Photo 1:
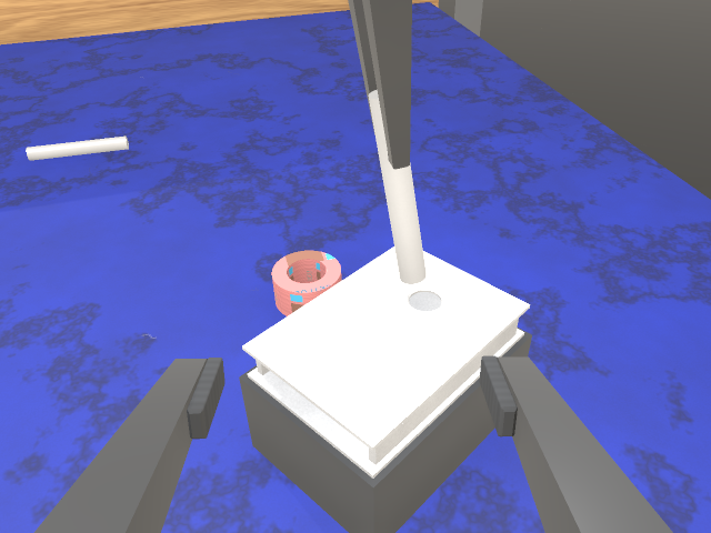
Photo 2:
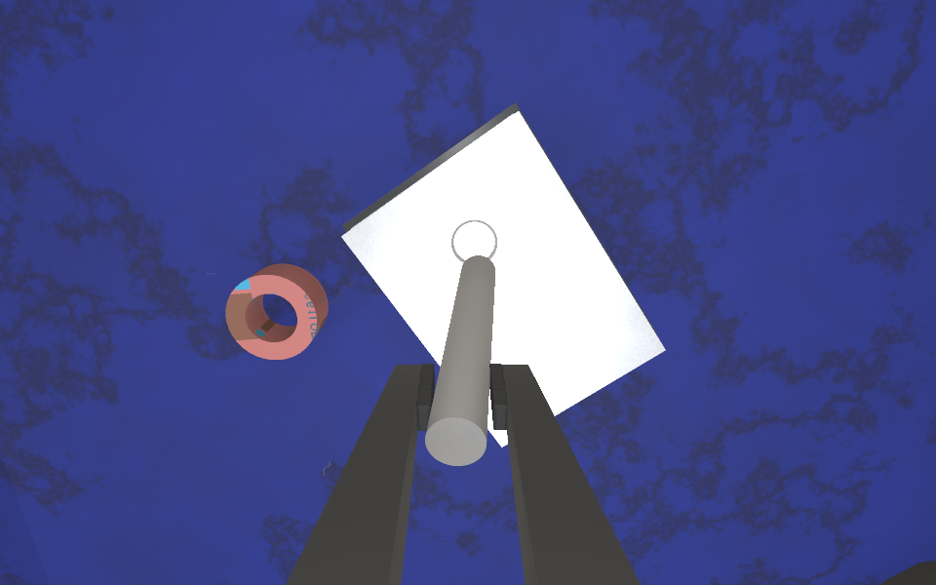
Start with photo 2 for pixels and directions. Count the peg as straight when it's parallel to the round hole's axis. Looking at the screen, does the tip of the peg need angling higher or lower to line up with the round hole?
Lower

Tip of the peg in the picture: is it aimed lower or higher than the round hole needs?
higher

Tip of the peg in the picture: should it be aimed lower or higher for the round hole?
lower

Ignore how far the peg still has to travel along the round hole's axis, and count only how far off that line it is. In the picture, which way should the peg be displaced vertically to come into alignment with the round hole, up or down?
Up

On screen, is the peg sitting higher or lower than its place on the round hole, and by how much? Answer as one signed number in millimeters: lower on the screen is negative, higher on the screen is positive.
-5.7 mm

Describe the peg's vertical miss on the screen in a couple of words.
Too far down

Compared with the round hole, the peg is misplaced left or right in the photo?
Right

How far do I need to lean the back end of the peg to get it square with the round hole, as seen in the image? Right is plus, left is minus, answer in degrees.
5°

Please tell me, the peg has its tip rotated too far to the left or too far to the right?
Too far to the right.
